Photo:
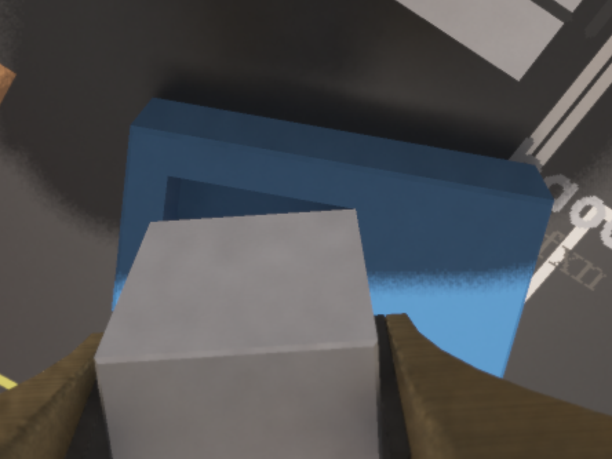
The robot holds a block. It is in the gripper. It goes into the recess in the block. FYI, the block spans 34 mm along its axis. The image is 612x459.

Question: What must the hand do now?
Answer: Swing the block's back end 4° left and 3° away from the camera, pivoting on its leading end. Turn it 13° clockwise, as seen from its back end. Move the block 2.2 mm left and 15.4 mm away from the camera. Then slide it straight in.

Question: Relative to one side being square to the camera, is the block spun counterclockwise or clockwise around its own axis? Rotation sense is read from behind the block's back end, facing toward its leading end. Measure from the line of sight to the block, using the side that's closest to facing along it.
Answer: counterclockwise
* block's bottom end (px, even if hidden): x=258, y=274
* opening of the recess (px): x=251, y=251
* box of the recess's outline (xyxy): [154, 175, 354, 322]
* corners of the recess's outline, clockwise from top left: x=167, y=175, x=354, y=208, x=330, y=322, x=154, y=291
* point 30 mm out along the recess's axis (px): x=226, y=345
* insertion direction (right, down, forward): [0.05, -0.30, 0.95]
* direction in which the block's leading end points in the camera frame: [-0.02, -0.27, 0.96]
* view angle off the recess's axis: 31°
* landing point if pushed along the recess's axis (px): x=279, y=185
